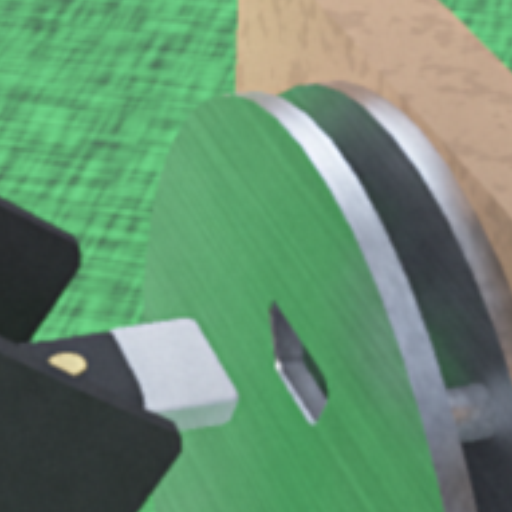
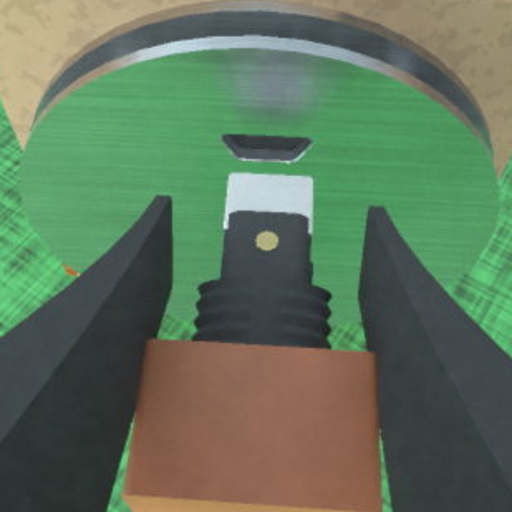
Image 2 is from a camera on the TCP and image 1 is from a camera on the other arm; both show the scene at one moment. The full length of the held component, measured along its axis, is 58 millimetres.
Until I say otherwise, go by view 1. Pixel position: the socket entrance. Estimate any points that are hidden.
[296, 367]
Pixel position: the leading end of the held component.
[214, 376]
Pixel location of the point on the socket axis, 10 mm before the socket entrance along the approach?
[202, 382]
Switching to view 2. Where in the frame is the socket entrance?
[266, 148]
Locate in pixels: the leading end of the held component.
[270, 183]
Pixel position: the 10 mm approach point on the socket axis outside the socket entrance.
[263, 190]
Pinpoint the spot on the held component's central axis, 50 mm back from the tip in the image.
[254, 458]
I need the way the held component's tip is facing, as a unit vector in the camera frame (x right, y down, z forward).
[0.07, -0.86, 0.51]
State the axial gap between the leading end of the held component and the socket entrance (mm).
9.2 mm
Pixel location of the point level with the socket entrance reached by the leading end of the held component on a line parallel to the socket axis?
[273, 144]
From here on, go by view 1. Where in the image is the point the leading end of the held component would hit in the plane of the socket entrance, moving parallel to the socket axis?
[301, 362]
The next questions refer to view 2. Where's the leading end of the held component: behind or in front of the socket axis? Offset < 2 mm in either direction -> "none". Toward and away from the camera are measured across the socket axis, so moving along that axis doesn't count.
none
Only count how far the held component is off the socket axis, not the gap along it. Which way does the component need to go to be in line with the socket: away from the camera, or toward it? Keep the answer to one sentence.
It needs to go away from the camera.
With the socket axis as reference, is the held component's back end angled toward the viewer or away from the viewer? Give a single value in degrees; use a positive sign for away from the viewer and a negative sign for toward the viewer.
0
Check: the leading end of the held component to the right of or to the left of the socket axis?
Right
